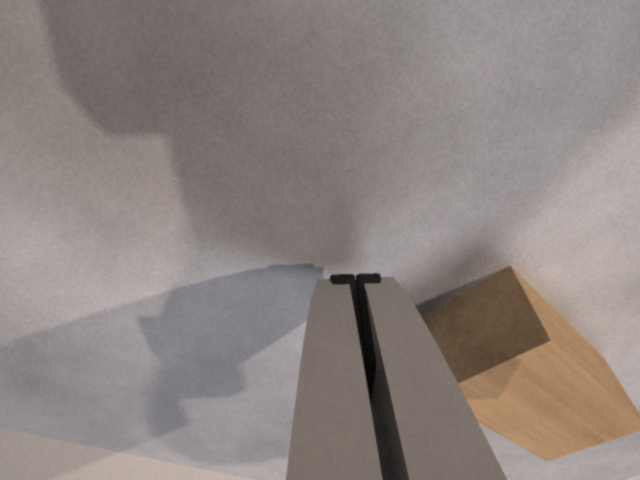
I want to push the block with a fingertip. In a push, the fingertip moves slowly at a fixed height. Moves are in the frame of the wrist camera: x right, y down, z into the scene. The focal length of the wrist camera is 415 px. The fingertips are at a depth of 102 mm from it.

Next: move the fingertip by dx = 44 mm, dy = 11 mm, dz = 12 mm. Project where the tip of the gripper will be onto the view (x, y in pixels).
(508, 334)

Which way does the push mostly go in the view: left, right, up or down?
right

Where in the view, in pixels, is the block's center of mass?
(530, 374)

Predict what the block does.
It slides, and turns clockwise by about 10° (seen from above).

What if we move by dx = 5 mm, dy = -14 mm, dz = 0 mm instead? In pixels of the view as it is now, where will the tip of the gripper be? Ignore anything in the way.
(374, 241)

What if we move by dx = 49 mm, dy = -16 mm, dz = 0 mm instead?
(550, 234)
